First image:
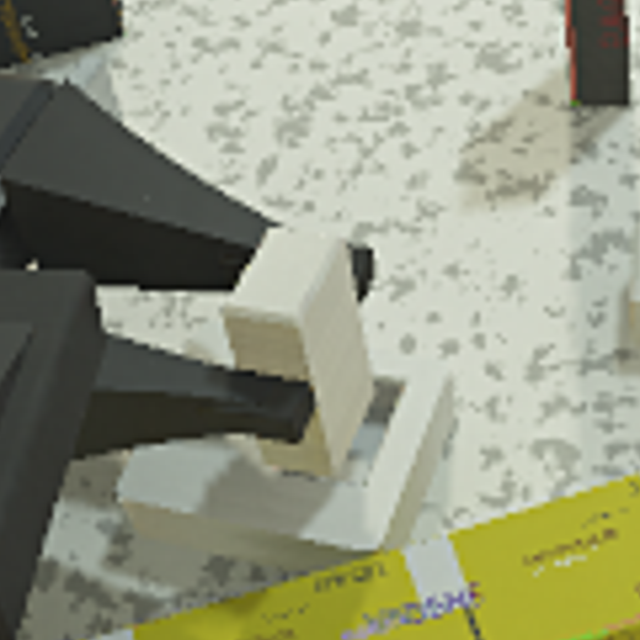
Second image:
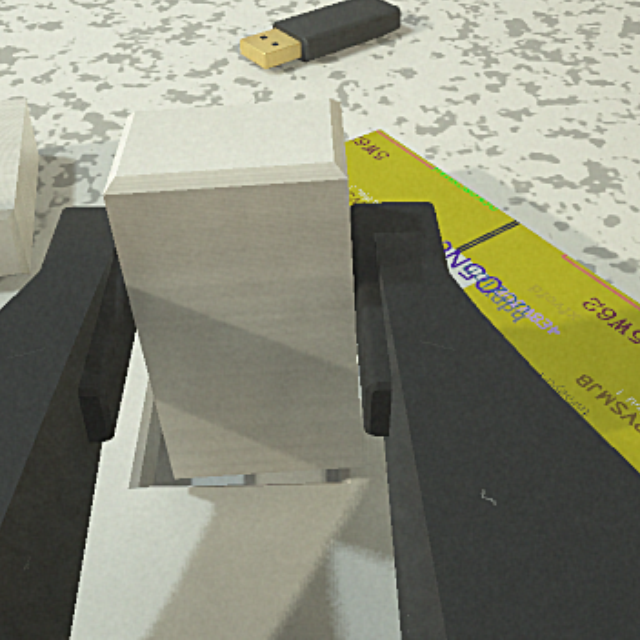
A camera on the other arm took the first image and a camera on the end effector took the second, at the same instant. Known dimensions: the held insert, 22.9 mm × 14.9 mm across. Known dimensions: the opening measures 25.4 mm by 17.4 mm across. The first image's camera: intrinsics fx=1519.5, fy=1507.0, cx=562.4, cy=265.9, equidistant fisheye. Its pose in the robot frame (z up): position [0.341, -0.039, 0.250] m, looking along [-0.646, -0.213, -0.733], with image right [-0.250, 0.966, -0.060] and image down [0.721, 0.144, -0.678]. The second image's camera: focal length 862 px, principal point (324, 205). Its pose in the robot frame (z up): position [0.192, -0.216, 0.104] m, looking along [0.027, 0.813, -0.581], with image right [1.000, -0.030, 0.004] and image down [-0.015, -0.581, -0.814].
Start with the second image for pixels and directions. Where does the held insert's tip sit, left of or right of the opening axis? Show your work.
Tip at (270, 431), opening at (243, 424)
Gap along the axis ≈ 1.8 mm
Pushed straight in, it lands at (271, 440)
Its miss has a component of 26.7 px right
Scale that way ≈ 7.66 px/mm
Offset = 26.7 / 7.66 = 3.5 mm
=> right
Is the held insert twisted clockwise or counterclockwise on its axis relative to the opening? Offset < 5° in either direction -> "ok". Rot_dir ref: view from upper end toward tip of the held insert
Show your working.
Across its tip, its midline runs from (191, 436) to (350, 425)
Matched to the opening, that would run from (191, 436) to (350, 425)
So it's rolled about 0°
=> ok
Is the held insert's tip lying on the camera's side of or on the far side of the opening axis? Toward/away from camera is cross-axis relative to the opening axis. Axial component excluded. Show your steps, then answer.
The second image: tip at (270, 431), opening at (243, 424)
The first image: tip at (321, 431), opening at (342, 424)
Let g be the gap along the axis, d the offset away from the second image's camera, and s the offset to the right in the second image
s ≈ 3.5 mm
In the second image it looks -1.2 mm out along the axis: 0.65 g + 0.76 d - 0.02 s = -1.2
In the first image it looks -0.2 mm out along the axis: 0.62 g - 0.37 d - 0.69 s = -0.2
Solving: g = 1.8 mm, d = -3.0 mm
=> camera's side
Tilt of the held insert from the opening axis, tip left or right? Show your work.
Tip at (270, 431)
30 mm back along its center line: (244, 247)
If it were straight, that would be at (261, 247)
The difference has a component of 17.2 px left
At about 9.25 px/mm, that's 17.2 / 9.25 = 1.9 mm
Its upper end leans asin(1.9 / 30) = 4° that way, so its tip points right
=> right
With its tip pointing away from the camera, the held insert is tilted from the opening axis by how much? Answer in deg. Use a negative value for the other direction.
-1
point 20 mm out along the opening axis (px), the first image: (323, 361)
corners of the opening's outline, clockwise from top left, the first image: (323, 368), (403, 382), (362, 483), (279, 467)
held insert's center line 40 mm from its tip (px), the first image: (287, 286)
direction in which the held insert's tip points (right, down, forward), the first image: [0.04, 0.72, 0.69]
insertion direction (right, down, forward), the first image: [0.06, 0.68, 0.73]
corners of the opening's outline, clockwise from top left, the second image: (155, 377), (336, 374), (342, 477), (137, 482)
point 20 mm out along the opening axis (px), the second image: (235, 312)
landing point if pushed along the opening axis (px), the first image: (323, 436)
